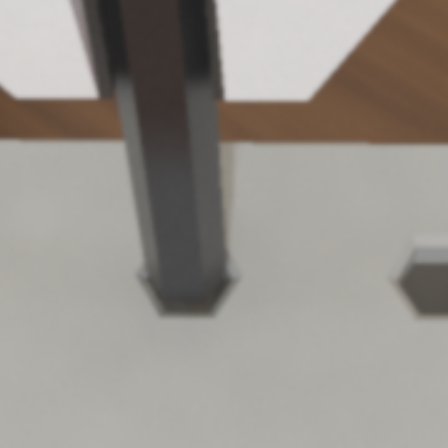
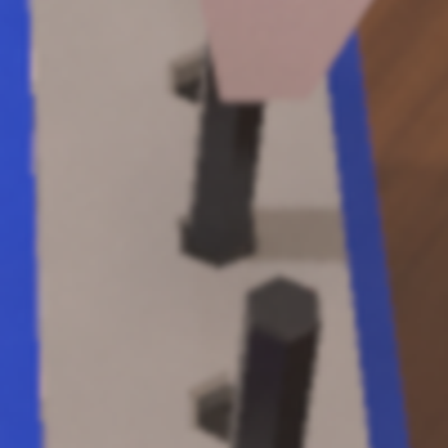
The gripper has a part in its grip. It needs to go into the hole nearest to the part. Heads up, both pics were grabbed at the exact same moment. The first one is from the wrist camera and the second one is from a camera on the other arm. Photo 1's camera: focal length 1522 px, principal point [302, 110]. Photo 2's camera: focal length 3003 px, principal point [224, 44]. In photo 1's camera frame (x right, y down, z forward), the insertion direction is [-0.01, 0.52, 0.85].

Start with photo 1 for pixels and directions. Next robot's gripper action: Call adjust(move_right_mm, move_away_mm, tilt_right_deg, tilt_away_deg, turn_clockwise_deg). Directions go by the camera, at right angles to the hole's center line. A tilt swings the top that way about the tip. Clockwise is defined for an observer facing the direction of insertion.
adjust(0.2, -0.1, 0, 0, 0)
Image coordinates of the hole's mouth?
[189, 274]
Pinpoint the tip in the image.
[186, 273]
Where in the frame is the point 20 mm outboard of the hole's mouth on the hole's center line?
[175, 159]
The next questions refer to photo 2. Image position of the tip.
[217, 232]
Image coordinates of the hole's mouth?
[217, 235]
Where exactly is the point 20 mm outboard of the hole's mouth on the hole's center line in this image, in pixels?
[230, 108]
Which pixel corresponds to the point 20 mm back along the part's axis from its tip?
[232, 105]
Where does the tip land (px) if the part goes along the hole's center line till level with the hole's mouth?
[217, 233]
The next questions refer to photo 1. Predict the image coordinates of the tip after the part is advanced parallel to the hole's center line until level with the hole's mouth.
[186, 274]
